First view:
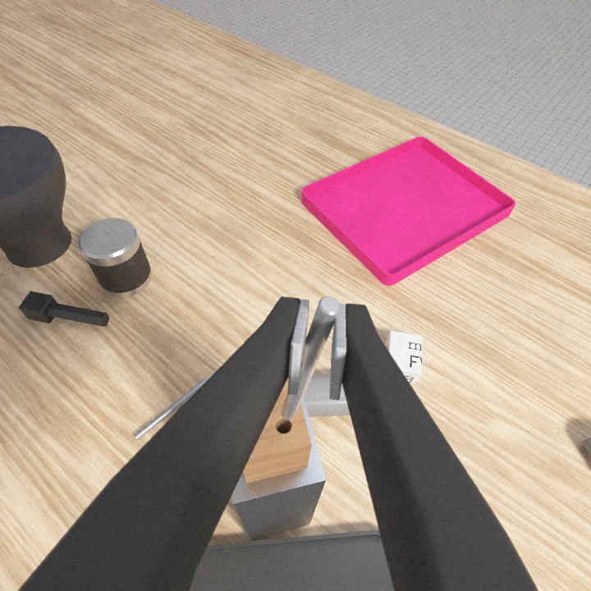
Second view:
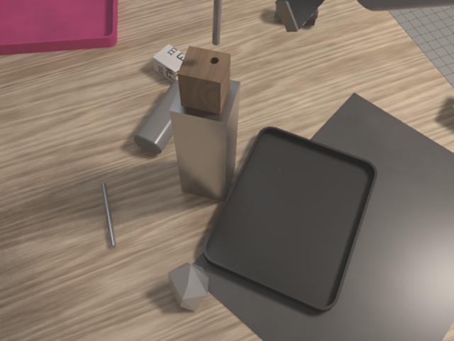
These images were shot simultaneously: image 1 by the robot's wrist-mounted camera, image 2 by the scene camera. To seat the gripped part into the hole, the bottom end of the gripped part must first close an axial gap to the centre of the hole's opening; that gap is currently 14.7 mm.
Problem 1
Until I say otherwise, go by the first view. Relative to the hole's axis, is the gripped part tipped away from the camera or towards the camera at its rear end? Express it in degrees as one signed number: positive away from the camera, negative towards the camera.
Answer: 1
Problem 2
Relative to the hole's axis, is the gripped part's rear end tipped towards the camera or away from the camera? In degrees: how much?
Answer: 1° away
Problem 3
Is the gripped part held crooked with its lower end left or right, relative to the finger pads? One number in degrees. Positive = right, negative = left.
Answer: -9
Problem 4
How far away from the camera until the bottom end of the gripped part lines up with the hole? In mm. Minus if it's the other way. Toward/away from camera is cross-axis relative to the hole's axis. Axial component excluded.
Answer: 0.6
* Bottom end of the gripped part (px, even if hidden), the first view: [287, 413]
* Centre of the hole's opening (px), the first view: [283, 425]
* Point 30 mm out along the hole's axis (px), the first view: [283, 394]
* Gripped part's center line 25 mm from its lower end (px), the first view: [299, 383]
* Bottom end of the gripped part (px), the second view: [215, 43]
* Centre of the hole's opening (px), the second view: [214, 60]
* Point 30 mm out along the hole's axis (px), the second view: [213, 26]
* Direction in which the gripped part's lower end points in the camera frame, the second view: [-0.05, 0.61, 0.79]
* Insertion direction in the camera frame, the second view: [0.00, 0.51, 0.86]
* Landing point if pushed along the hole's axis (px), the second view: [215, 59]
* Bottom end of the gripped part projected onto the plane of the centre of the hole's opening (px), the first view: [287, 427]
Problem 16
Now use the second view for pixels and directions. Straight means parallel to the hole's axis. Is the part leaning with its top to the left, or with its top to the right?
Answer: Top to the right
